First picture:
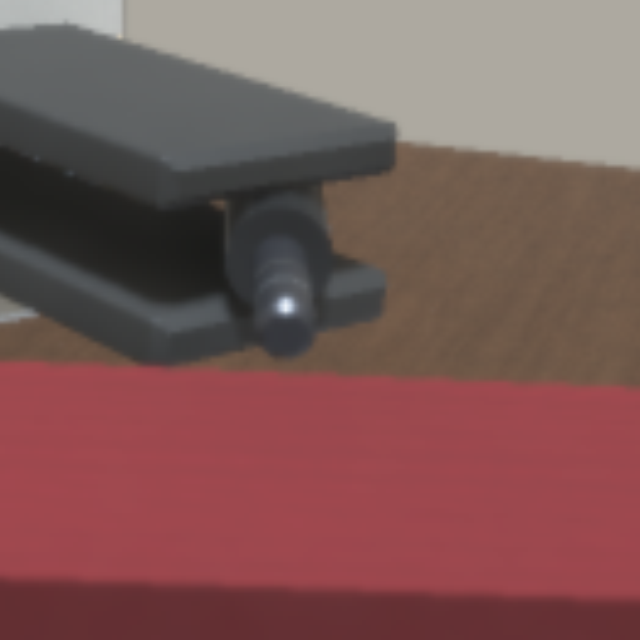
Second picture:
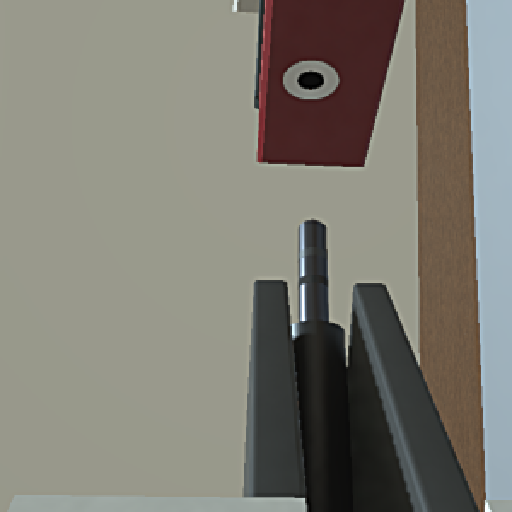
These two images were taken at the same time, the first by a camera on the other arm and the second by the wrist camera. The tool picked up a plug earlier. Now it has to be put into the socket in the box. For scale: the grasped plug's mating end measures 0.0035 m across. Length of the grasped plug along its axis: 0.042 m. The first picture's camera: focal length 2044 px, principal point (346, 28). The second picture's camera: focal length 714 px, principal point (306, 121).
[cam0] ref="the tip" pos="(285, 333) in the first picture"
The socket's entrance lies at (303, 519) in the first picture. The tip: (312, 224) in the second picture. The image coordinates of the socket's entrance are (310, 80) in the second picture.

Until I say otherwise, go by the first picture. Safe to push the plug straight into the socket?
Yes. It's lined up and straight, so guide it straight in.
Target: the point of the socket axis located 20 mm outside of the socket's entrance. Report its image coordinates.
(288, 364)
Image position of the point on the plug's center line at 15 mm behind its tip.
(279, 255)
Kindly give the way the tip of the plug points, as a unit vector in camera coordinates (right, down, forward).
[0.06, 0.18, -0.98]
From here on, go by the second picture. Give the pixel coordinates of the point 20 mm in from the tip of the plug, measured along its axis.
(314, 388)
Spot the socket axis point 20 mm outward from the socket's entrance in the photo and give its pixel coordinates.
(312, 194)
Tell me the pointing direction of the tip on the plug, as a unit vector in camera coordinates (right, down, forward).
[-0.01, -0.76, 0.65]
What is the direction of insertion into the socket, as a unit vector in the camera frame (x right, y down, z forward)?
[-0.01, -0.76, 0.65]
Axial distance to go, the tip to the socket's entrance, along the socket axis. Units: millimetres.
24.6 mm
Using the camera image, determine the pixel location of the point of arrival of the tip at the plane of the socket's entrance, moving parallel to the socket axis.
(309, 80)
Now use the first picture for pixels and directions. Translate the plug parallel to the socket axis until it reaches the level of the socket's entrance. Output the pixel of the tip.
(303, 516)
